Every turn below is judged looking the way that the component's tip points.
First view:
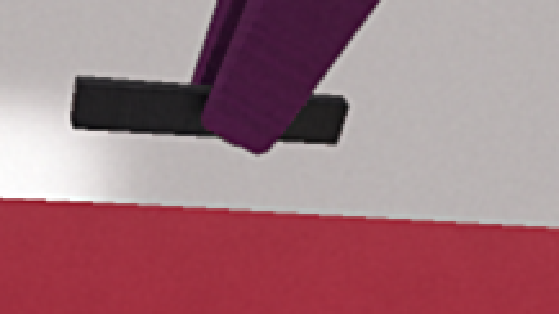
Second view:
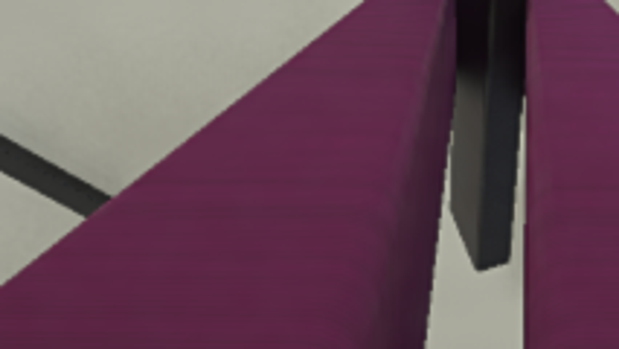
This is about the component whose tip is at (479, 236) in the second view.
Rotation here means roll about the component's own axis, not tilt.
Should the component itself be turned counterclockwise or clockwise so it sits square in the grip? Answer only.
Clockwise
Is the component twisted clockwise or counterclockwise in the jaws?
Counterclockwise
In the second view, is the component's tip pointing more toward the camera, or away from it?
Away
